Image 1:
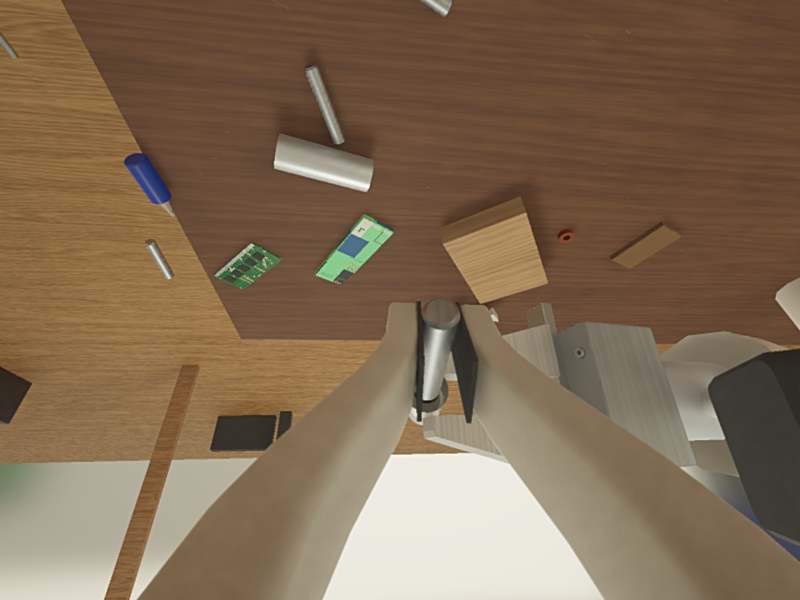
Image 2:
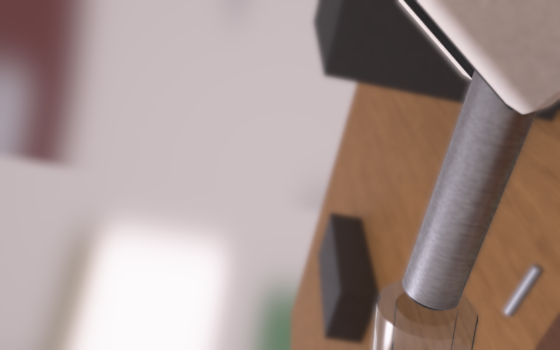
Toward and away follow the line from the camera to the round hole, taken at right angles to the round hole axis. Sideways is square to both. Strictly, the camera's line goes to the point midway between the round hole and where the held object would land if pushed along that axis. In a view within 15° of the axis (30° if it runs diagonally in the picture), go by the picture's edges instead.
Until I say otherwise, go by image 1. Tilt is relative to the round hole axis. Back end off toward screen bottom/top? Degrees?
Toward screen top, 10°

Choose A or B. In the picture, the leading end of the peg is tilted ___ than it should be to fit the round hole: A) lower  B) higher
A

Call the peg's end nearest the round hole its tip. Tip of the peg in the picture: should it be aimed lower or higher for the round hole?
higher

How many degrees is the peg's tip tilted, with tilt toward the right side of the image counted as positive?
-2°

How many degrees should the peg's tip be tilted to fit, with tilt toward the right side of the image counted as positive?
2°

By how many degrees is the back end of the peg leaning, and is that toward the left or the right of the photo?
2°, toward the right.
